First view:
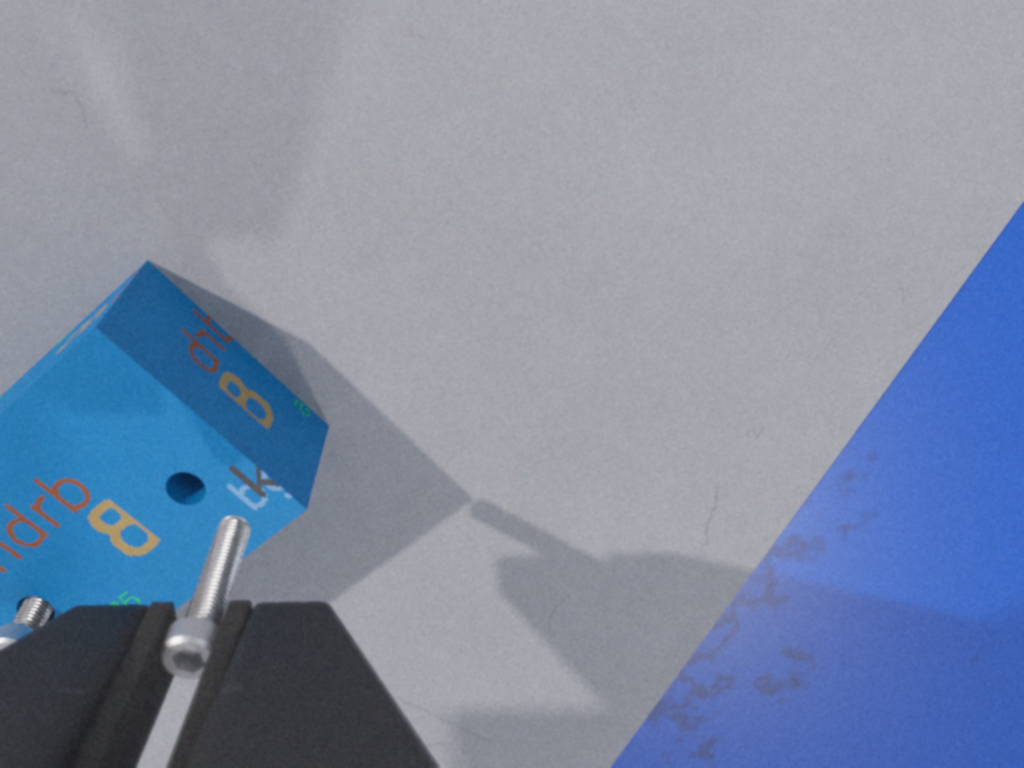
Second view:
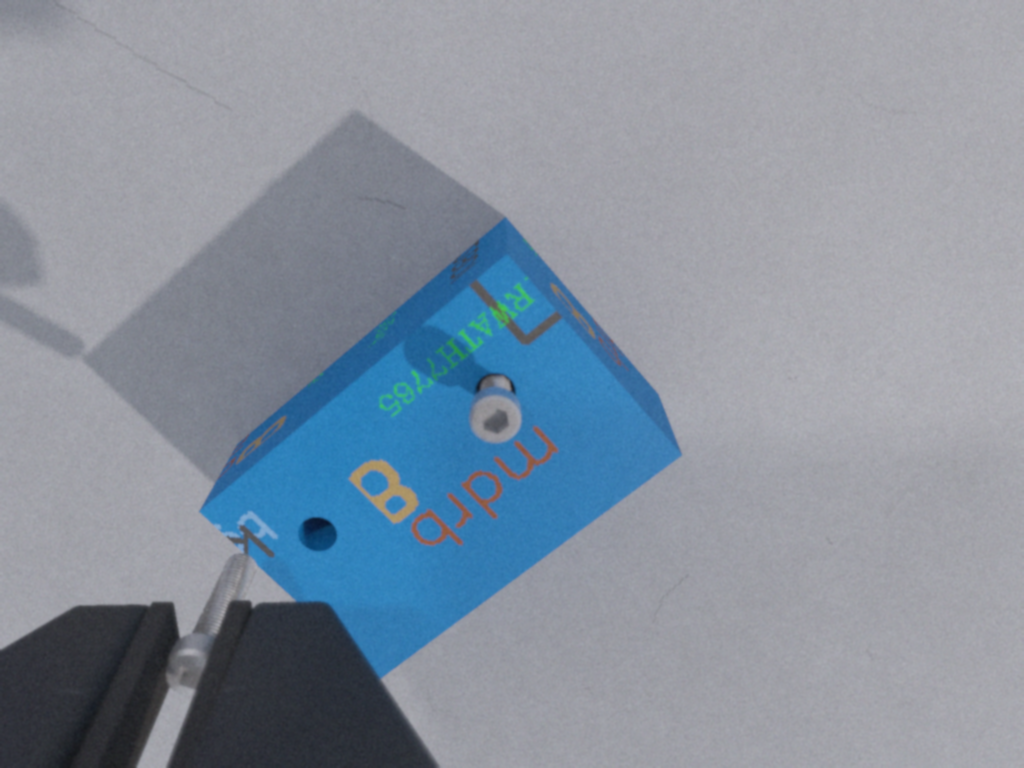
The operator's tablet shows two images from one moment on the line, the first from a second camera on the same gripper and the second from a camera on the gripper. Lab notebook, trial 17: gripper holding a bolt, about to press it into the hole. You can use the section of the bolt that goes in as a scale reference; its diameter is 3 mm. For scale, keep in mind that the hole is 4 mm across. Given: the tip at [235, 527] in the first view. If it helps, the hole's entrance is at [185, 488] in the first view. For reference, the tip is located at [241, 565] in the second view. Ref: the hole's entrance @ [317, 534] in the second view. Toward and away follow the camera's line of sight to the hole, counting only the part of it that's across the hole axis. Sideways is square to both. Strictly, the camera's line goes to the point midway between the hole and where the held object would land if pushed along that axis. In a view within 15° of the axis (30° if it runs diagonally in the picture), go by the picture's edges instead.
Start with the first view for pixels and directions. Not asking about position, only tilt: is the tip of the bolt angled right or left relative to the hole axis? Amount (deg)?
0°

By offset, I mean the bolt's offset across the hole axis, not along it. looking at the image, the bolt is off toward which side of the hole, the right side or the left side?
the right side

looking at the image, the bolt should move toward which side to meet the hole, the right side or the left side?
the left side
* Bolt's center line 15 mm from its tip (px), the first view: [195, 640]
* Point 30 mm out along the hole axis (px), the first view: [81, 718]
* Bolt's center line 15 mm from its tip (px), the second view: [199, 658]
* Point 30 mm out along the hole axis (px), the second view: [252, 733]
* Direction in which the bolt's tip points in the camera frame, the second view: [-0.01, -0.35, 0.94]
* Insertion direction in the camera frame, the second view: [-0.01, -0.36, 0.93]
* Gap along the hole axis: 6.3 mm
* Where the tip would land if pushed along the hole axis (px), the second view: [256, 533]
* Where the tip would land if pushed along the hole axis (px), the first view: [248, 489]
